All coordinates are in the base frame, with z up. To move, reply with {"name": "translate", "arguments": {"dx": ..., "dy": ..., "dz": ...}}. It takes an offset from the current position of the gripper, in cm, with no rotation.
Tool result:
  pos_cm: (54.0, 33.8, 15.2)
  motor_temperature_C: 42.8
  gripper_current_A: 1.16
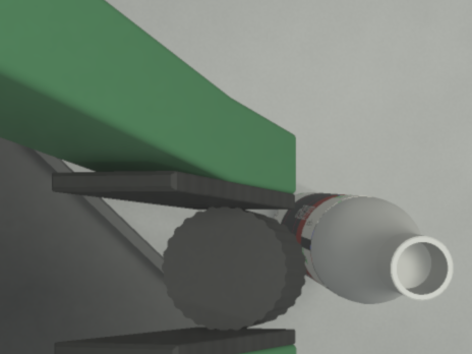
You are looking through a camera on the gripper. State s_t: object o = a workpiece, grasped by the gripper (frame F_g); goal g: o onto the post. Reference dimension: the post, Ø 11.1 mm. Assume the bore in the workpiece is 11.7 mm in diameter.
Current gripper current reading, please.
1.16 A
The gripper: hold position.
{"name": "translate", "arguments": {"dx": 0.0, "dy": 0.0, "dz": 0.0}}
